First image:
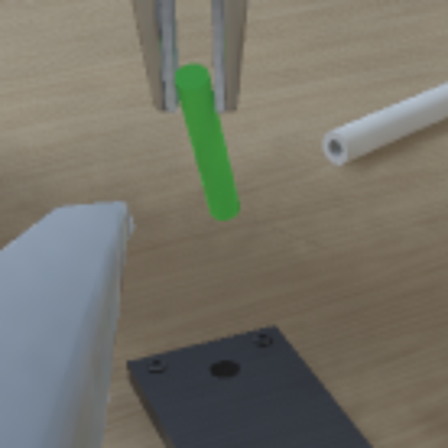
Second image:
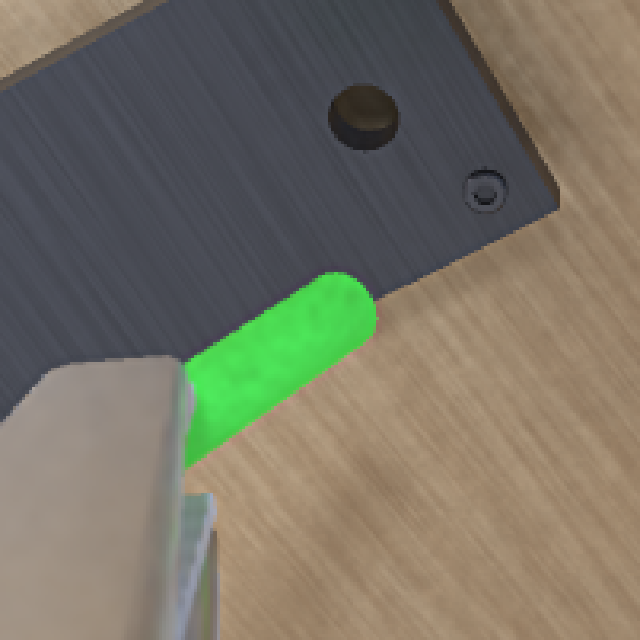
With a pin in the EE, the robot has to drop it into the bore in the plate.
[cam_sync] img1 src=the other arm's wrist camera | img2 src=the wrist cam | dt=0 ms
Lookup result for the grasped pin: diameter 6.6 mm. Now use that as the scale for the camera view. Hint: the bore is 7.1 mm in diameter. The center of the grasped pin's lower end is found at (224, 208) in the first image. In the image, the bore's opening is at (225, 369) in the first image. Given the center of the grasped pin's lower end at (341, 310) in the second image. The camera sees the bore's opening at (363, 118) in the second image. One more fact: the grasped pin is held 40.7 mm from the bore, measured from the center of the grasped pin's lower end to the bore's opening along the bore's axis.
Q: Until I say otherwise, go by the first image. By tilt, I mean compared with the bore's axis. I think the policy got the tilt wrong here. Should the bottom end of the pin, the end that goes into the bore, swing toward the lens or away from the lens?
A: toward
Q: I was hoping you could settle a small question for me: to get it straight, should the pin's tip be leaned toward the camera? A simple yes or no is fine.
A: Yes
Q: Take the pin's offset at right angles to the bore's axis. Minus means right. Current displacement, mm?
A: -1.3 mm
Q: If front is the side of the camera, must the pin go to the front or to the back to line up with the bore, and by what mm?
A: To the front, 1.3 mm.
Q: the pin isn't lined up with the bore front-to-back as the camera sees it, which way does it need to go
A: forward, toward the camera
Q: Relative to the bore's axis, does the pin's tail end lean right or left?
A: Left
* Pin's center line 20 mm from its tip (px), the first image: (208, 145)
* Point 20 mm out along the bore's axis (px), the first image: (222, 294)
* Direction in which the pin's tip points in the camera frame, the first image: [0.08, 0.57, 0.82]
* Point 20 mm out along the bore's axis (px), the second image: (345, 198)
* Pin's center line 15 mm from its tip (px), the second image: (245, 375)
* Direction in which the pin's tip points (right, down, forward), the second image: [0.42, -0.32, 0.85]
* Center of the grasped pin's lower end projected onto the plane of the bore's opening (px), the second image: (379, 128)
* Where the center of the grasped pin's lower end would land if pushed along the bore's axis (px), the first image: (230, 365)
